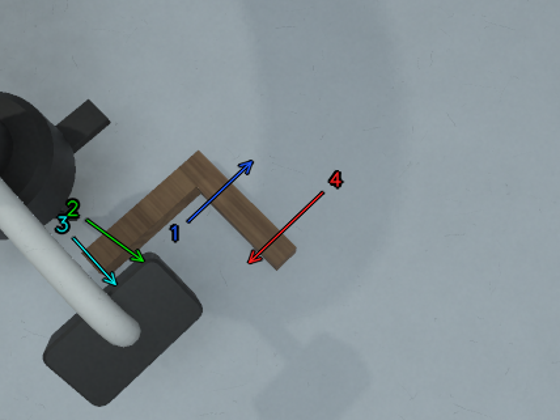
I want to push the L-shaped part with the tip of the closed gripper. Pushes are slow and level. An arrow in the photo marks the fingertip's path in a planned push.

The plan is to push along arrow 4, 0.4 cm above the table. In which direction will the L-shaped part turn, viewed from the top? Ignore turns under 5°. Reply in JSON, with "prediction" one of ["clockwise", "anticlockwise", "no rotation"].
{"prediction": "clockwise"}
